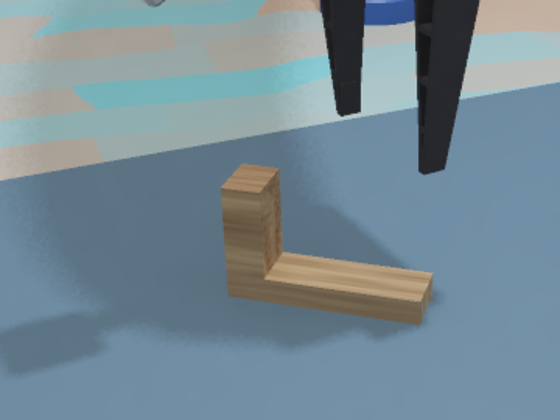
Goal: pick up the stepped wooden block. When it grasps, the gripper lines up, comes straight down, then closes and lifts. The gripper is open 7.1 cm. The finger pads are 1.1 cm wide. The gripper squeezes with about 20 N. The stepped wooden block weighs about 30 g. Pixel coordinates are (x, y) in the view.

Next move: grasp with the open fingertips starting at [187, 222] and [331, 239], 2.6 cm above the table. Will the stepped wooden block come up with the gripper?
Yes
